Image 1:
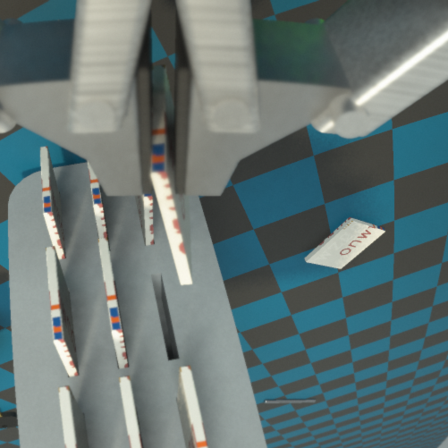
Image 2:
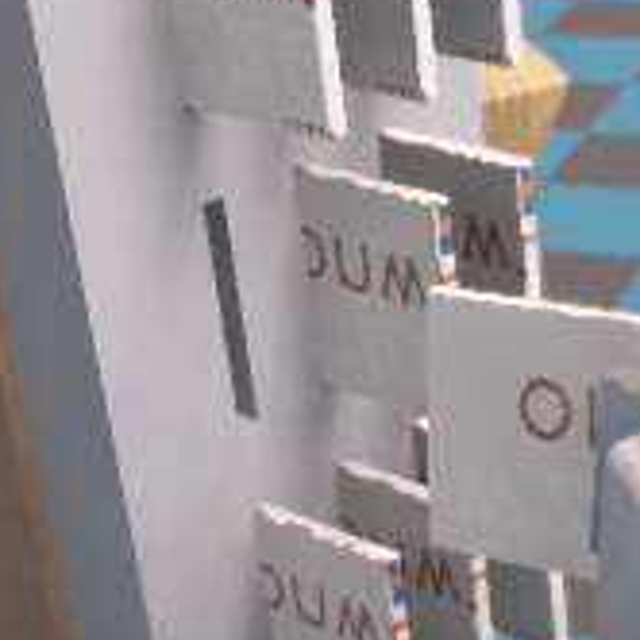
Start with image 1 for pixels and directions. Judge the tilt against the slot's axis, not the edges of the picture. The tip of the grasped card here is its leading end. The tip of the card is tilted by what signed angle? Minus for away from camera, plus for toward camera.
-4°
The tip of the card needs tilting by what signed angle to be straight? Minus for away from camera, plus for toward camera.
+4°
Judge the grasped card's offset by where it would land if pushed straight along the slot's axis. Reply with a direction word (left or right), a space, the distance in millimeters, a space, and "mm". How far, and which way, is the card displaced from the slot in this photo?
right 3.9 mm
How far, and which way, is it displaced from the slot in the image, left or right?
3.9 mm right
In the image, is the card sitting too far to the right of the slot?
Yes
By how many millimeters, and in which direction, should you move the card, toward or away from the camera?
1.9 mm toward the camera
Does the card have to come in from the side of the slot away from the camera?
Yes
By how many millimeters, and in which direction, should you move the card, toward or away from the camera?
1.9 mm toward the camera
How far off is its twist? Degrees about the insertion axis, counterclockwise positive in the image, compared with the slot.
-10
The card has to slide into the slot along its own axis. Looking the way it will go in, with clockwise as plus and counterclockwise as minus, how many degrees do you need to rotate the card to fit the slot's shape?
-10°
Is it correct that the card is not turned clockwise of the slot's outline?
No
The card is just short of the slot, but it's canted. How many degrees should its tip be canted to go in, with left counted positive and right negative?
+9°
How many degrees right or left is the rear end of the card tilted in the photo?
9° left.
